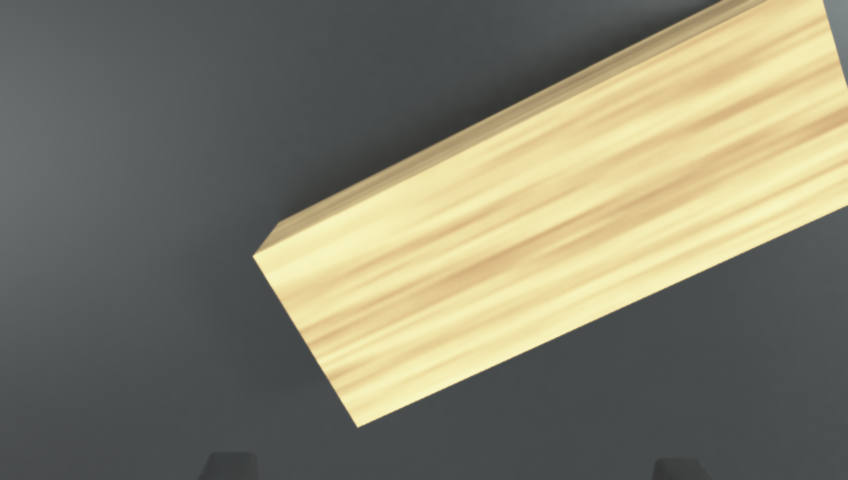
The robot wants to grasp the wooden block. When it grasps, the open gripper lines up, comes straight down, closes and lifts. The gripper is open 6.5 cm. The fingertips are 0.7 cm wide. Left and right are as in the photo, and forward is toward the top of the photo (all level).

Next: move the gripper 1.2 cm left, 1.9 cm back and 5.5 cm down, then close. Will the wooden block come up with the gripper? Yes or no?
No

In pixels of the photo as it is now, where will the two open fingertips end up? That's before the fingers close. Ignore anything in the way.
(267, 399) and (518, 403)

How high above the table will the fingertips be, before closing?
4.0 cm

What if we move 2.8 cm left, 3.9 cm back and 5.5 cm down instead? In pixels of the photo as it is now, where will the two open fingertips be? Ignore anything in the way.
(213, 466) and (456, 469)

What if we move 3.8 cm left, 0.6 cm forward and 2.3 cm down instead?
(88, 373) and (420, 379)

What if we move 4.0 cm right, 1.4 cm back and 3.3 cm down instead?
(475, 430) and (760, 434)

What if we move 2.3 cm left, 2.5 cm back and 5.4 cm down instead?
(224, 422) and (475, 426)

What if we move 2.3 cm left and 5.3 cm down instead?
(213, 337) and (478, 342)
